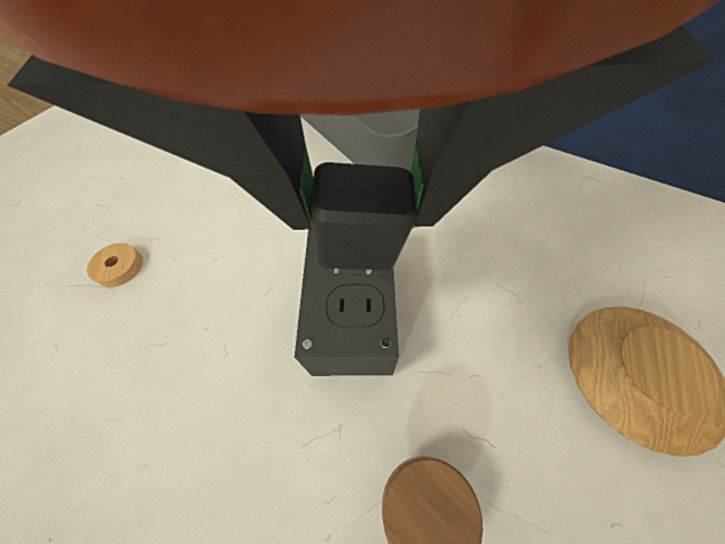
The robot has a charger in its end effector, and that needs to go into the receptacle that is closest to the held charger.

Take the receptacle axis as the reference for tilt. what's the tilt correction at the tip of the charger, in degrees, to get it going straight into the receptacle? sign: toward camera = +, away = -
+7°
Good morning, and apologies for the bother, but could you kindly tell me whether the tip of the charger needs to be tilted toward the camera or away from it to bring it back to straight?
Toward
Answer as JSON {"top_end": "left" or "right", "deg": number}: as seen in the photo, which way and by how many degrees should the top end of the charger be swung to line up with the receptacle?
{"top_end": "left", "deg": 7}
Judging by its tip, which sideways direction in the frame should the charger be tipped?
Right
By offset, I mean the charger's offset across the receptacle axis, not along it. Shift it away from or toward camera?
Toward
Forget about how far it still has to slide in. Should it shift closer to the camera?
Yes
